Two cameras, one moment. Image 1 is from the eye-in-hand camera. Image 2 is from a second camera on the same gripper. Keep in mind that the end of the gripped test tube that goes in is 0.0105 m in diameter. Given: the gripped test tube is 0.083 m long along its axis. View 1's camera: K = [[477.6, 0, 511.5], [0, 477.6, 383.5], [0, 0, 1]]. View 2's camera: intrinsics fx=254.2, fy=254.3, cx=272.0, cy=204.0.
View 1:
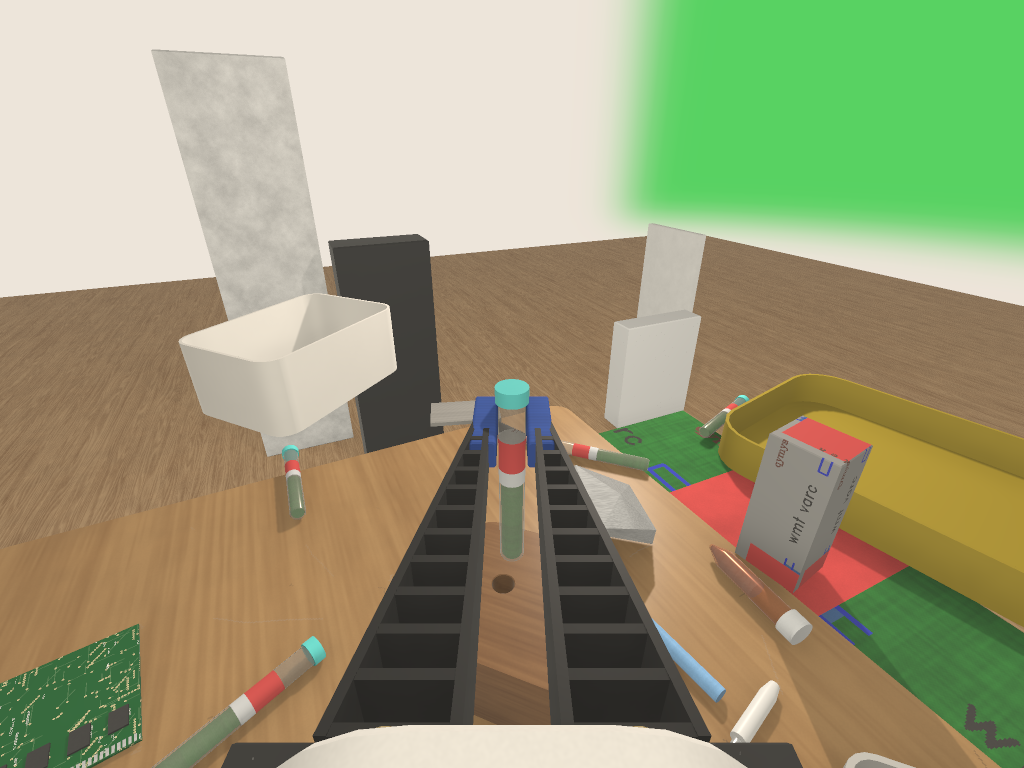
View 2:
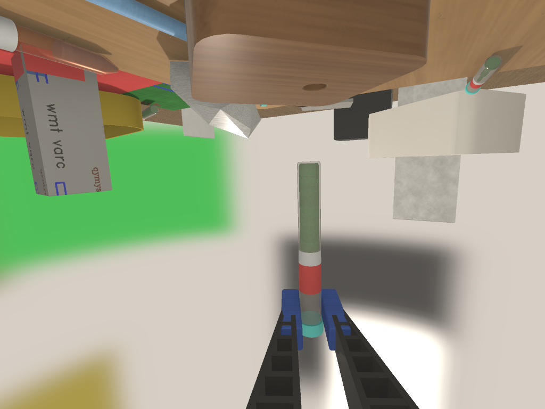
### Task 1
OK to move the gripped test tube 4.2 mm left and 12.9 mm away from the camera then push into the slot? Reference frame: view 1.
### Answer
Yes. It's already straight, so go ahead.

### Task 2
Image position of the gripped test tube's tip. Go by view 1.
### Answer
[512, 553]

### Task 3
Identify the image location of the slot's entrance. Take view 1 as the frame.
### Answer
[503, 583]

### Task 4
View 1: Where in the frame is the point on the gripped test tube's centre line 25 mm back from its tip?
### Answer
[512, 509]

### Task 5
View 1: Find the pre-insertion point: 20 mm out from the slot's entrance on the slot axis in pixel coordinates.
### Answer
[502, 554]

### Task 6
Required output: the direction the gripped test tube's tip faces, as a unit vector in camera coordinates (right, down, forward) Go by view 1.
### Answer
[0.00, 0.89, 0.46]

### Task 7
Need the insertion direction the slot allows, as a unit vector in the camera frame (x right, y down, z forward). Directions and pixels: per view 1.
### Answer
[0.00, 0.89, 0.46]

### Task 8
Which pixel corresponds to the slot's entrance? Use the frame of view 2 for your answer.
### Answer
[314, 87]

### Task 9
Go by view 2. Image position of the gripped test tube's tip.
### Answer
[308, 161]

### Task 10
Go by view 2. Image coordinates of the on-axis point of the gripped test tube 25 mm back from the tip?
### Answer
[309, 215]

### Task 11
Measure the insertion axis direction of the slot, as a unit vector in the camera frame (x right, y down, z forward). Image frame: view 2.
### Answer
[-0.03, -0.99, -0.16]

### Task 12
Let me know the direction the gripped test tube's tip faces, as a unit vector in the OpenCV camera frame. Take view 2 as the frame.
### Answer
[-0.03, -0.99, -0.16]

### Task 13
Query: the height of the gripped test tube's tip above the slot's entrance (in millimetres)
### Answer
34.6

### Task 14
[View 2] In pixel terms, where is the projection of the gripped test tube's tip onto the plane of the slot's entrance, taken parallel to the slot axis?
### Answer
[307, 79]

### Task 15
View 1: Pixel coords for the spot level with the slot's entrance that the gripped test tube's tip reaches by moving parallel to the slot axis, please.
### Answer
[512, 605]
